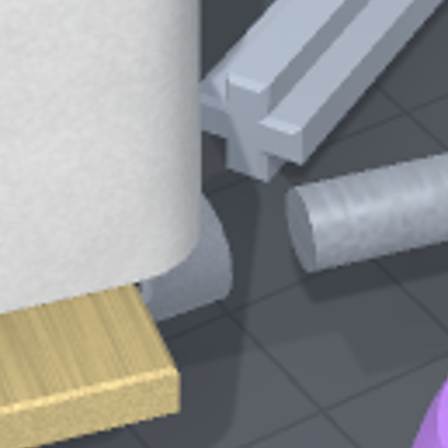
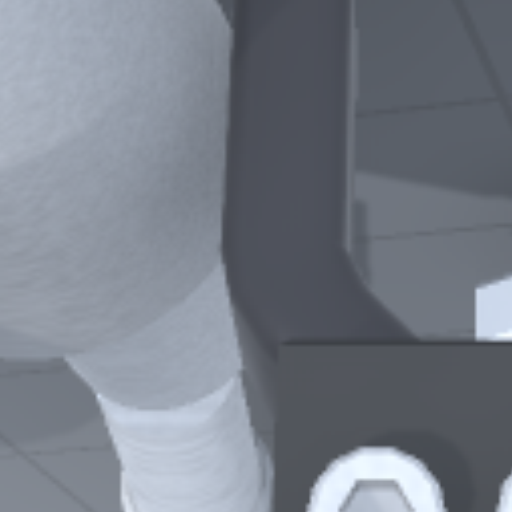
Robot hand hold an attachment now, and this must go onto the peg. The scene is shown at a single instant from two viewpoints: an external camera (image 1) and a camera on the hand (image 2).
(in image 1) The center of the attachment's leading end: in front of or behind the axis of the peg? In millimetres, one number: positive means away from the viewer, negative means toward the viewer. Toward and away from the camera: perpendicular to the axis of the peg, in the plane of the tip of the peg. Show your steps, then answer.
Image 1: leading end at (204, 240), peg at (300, 230)
Image 2: leading end at (167, 308), peg at (164, 365)
Let g be the gap along the axis, d the offset away from image 1's camera, and s the offset downward in image 1
s ≈ -1.3 mm
In image 1 it looks 11.4 mm out along the axis: 0.96 g + 0.27 d = 11.4
In image 2 it looks 1.2 mm across the axis (right is positive): 0.91 d - 0.41 s = 1.2
Solving: g = 11.7 mm, d = 0.7 mm
Answer: 0.7
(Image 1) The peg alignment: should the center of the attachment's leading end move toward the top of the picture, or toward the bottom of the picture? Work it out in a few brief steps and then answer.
Leading end at (204, 240), peg at (300, 230)
Gap along the axis ≈ 11.6 mm
Pushed straight on, it lands at (296, 219)
Its miss has a component of 11.1 px toward the top of the picture
Scale that way ≈ 8.3 px/mm
Offset = 11.1 / 8.3 = 1.3 mm
Answer: down
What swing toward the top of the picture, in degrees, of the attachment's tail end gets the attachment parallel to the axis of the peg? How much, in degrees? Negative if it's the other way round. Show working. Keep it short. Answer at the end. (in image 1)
Leading end at (204, 240)
10 mm back along its center line: (130, 266)
If it were straight, that would be at (124, 258)
The difference has a component of 9.1 px toward the bottom of the picture
At about 8.43 px/mm, that's 9.1 / 8.43 = 1.1 mm
Its tail end leans asin(1.1 / 10) = 6° that way, so its leading end points toward the top of the picture
Answer: 6
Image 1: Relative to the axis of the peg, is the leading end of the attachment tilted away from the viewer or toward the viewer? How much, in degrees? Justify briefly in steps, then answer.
If it were straight, the attachment would be seen about 76° from end-on
It's seen about 69° from end-on
Its tail end leans 76 - 69 = 7° toward the viewer, so its leading end points away from the viewer
Answer: away, 7°
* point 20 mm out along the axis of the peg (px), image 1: (141, 266)
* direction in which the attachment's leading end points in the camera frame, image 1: [0.87, -0.32, 0.36]
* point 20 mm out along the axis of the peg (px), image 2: (131, 250)
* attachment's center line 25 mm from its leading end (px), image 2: (50, 144)
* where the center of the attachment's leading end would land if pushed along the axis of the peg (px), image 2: (183, 371)
